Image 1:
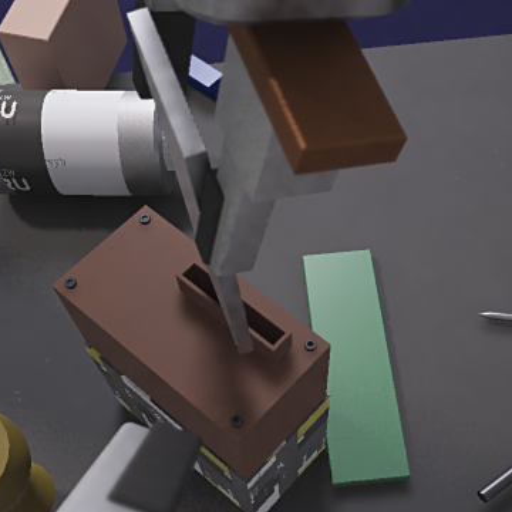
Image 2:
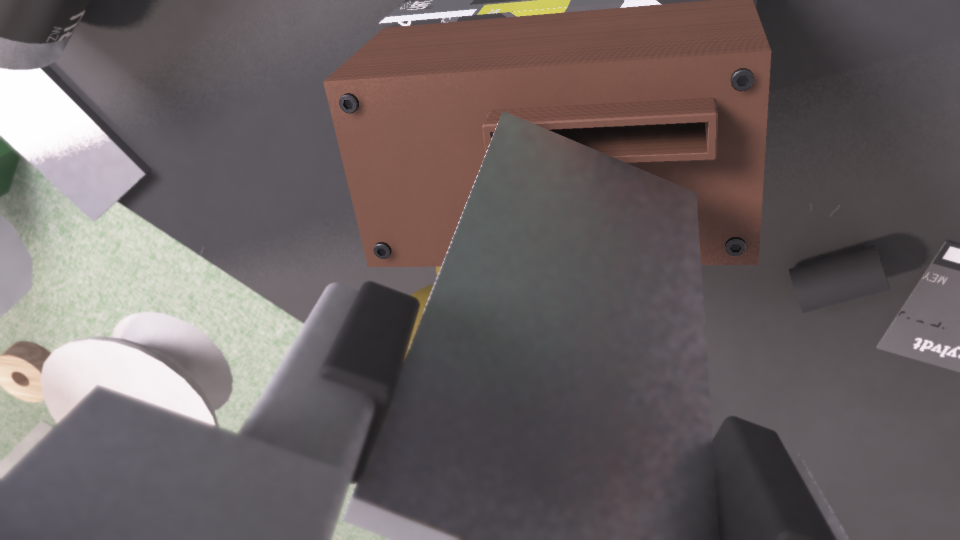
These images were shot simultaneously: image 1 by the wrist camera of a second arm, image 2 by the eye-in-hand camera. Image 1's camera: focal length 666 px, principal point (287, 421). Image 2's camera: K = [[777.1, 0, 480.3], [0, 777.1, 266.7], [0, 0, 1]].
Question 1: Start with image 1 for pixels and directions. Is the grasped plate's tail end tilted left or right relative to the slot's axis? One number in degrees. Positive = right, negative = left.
-3

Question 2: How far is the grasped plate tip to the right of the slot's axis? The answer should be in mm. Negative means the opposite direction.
-2.0

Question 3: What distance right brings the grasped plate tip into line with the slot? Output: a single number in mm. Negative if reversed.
2.0

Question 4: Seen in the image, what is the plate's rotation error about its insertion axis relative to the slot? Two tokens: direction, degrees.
clockwise 28

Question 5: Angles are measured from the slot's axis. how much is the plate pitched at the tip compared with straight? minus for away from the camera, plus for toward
-3°

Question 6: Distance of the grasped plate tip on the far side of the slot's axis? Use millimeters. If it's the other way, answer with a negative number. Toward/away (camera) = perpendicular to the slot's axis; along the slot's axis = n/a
-1.4

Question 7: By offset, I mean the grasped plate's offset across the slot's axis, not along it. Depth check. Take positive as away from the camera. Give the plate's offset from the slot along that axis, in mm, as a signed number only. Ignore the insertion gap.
-1.4

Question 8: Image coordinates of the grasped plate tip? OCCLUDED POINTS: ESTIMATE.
(226, 301)

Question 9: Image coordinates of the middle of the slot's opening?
(232, 303)

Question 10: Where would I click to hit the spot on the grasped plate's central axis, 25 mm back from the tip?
(216, 263)

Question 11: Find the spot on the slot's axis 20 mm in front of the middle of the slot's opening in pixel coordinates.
(227, 271)

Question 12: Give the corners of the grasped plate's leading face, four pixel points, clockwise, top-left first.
(201, 254), (214, 249), (253, 350), (240, 355)

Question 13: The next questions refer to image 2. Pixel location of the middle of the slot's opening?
(596, 142)

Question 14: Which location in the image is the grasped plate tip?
(595, 161)

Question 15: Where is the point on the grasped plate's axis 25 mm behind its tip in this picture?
(586, 223)

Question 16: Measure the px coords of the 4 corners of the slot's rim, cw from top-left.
(490, 133), (708, 122), (707, 152), (494, 161)

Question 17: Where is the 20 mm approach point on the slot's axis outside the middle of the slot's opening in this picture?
(588, 182)

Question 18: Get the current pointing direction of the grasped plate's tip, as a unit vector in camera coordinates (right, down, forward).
[0.19, -0.58, 0.79]

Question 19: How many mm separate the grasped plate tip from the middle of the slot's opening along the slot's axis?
4.4 mm

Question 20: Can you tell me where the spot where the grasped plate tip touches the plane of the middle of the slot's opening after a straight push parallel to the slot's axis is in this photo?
(597, 153)

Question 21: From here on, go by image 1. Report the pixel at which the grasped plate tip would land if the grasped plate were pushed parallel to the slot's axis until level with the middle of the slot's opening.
(227, 307)

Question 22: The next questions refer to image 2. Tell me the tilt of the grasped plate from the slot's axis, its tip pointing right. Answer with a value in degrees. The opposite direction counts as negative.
-1

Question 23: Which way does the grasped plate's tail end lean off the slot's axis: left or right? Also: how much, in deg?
1° right
